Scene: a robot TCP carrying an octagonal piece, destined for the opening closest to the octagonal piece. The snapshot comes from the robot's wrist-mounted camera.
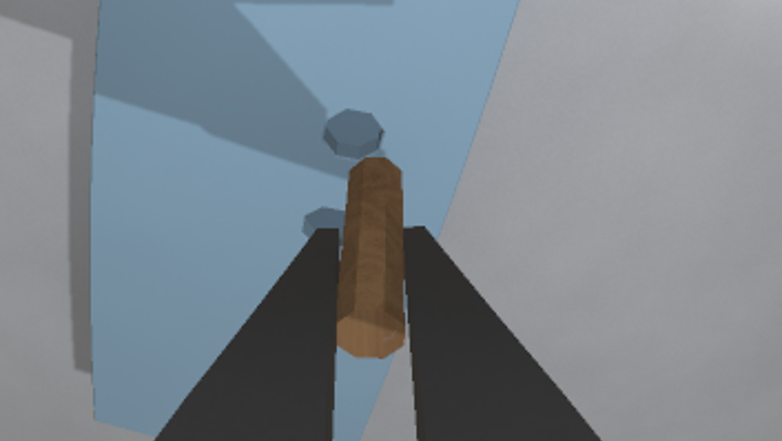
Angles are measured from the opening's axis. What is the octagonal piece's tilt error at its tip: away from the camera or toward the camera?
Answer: The tip is off by 3° away from the camera.
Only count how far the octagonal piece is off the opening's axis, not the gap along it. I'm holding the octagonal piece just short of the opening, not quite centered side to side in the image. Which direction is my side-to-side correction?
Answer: Leftward.
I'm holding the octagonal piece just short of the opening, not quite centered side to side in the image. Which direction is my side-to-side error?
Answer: Rightward.
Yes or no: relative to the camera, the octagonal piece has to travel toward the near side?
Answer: Yes
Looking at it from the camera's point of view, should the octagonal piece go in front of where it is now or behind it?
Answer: front
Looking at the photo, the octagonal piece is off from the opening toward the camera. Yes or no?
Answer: No
